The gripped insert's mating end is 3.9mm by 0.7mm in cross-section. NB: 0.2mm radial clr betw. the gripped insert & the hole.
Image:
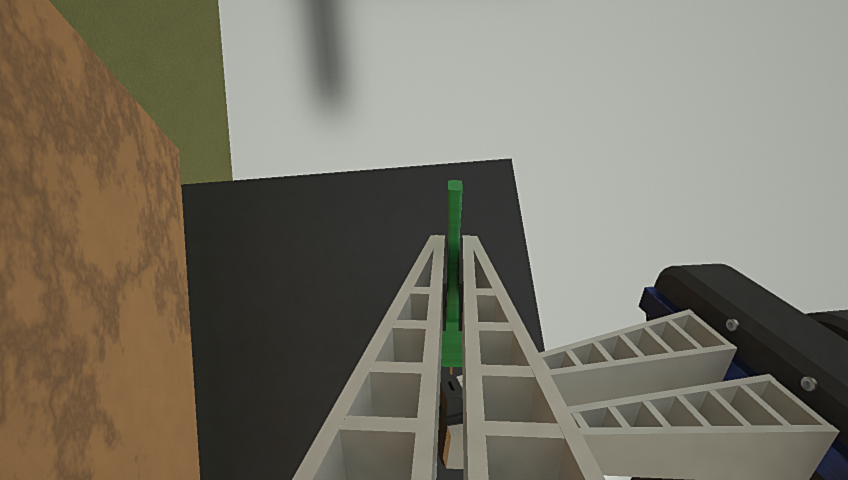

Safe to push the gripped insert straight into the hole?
Not yet. Turn the gripped insert 20.1° counterclockwise, as seen from its tail end. Then guide it straight in.
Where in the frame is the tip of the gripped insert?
[451, 370]
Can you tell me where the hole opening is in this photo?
[451, 386]
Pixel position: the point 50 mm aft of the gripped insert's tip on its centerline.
[454, 223]
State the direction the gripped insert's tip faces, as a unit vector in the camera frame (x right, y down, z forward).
[0.01, 0.88, 0.47]
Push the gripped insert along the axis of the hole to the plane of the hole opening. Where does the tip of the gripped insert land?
[450, 385]
